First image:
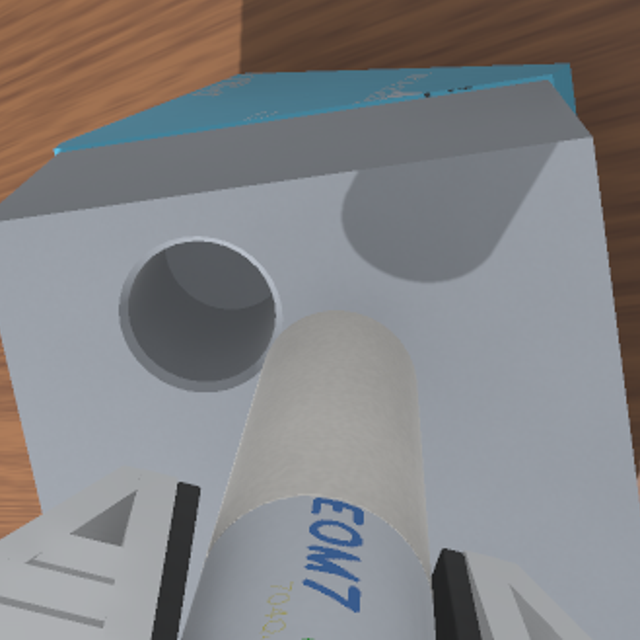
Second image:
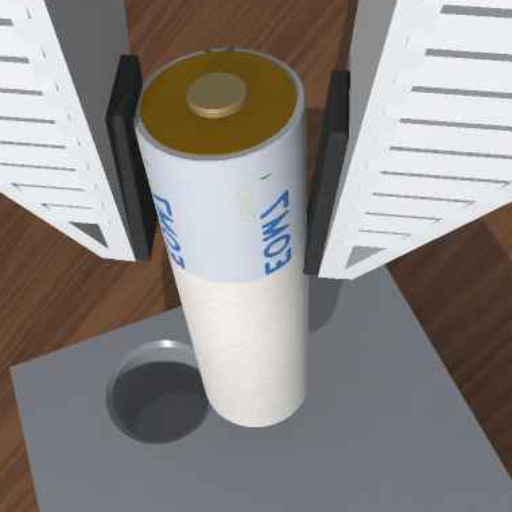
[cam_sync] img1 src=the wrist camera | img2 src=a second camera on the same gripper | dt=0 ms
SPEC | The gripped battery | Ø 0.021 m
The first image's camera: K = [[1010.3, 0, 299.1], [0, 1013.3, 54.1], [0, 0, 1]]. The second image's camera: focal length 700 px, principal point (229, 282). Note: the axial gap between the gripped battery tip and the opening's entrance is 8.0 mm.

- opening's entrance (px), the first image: (200, 315)
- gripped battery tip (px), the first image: (338, 385)
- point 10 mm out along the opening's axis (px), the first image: (186, 348)
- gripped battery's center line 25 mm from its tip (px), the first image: (328, 481)
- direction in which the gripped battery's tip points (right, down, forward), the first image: [0.08, -0.10, 0.99]
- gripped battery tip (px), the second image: (256, 379)
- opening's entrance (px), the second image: (160, 390)
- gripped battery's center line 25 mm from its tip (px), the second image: (246, 309)
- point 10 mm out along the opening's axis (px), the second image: (152, 370)
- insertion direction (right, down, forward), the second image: [0.08, 0.52, 0.85]
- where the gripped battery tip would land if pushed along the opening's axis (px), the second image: (258, 394)
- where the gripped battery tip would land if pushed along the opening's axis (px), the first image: (341, 357)

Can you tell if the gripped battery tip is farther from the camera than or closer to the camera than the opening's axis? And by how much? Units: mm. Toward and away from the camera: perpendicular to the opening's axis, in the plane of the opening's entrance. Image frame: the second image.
7 mm closer

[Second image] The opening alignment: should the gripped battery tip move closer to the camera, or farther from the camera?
farther

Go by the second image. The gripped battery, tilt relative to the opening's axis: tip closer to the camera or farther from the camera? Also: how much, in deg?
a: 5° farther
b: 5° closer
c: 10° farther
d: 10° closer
b

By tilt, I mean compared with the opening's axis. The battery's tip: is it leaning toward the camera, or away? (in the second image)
toward
